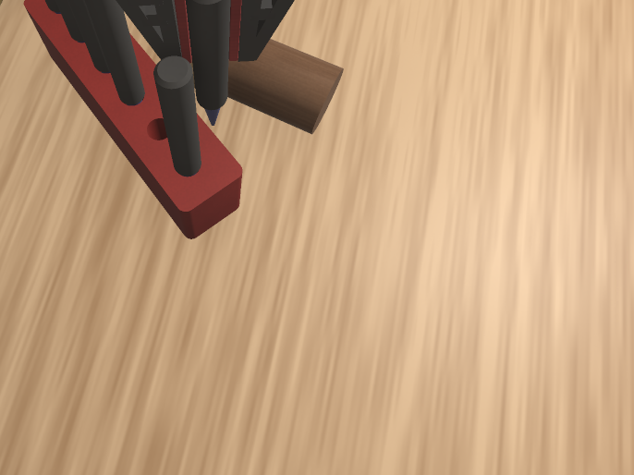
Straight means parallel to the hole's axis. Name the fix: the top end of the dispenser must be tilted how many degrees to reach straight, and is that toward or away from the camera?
8 degrees away from the camera

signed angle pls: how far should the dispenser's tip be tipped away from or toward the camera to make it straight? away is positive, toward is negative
-8°

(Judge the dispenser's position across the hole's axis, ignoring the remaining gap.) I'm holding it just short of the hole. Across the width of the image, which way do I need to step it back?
To the left.
